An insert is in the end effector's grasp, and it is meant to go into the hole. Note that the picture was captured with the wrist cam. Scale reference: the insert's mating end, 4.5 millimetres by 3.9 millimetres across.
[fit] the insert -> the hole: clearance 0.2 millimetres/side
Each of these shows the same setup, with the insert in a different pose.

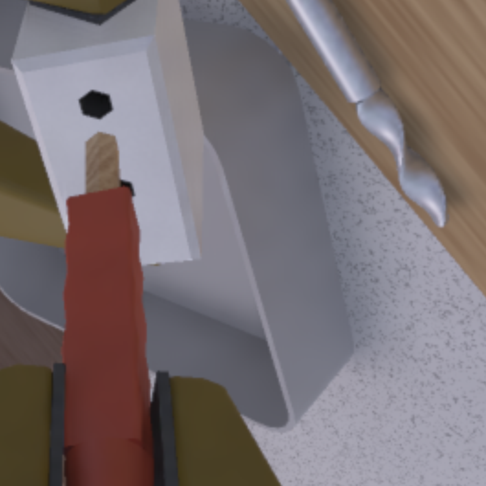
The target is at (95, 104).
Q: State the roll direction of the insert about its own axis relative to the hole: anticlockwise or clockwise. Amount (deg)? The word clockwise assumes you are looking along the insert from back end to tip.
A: 0°
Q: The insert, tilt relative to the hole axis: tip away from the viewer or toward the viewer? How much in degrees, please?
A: 5° away
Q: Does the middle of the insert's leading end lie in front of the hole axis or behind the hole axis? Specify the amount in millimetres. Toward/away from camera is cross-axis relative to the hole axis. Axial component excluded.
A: 0.5 mm in front

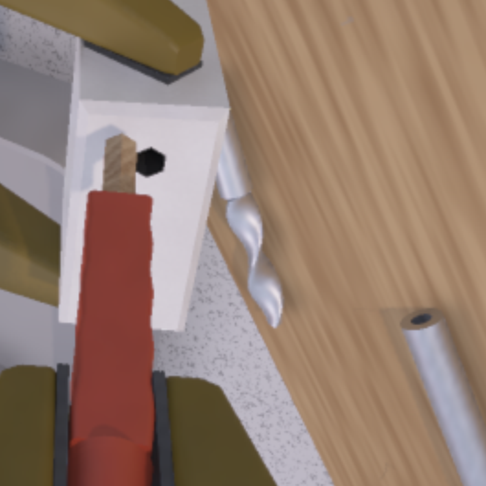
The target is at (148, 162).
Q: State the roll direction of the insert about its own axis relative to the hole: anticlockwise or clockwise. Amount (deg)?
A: 0°
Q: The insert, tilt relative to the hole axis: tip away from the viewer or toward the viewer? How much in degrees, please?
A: 1° away
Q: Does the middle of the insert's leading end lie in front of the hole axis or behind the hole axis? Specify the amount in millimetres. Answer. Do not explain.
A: 5.2 mm in front

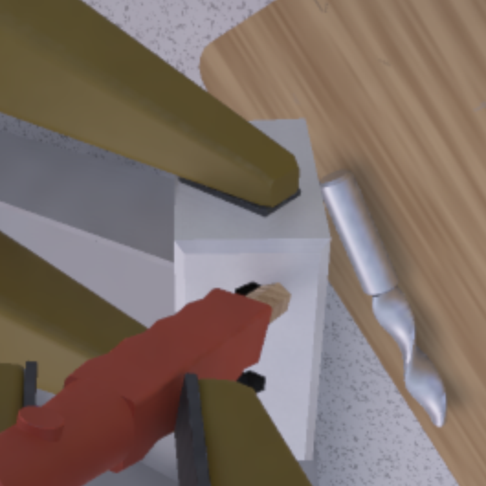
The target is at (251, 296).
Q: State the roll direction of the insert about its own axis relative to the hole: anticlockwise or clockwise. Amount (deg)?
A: 9° clockwise
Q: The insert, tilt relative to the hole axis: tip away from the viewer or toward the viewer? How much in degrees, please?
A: 26° away
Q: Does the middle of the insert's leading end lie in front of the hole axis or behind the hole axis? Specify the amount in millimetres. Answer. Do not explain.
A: 0.4 mm in front

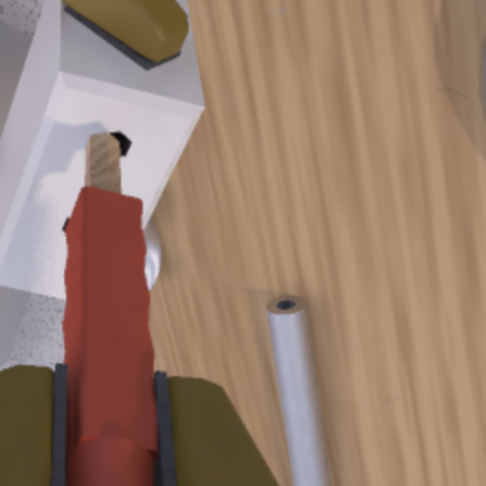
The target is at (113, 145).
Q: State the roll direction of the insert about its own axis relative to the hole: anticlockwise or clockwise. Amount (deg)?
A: 1° anticlockwise
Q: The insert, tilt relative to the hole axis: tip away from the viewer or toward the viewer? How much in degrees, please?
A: 5° away
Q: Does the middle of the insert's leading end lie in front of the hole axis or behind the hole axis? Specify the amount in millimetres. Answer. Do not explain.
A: 2.5 mm in front

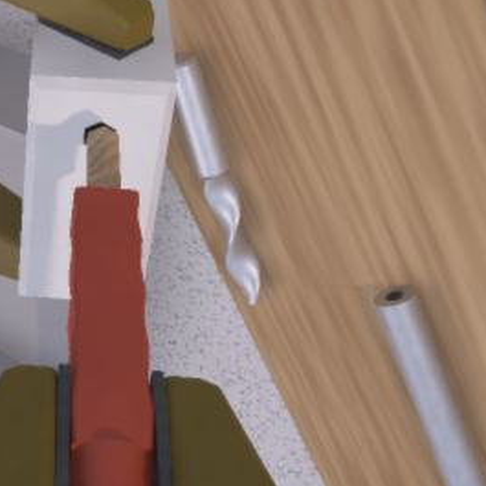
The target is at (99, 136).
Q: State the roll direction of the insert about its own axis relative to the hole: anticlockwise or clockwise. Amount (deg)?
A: 0°
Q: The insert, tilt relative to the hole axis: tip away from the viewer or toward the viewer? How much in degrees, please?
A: 0°
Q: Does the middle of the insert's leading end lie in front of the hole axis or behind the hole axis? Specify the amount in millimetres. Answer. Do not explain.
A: 4.1 mm in front
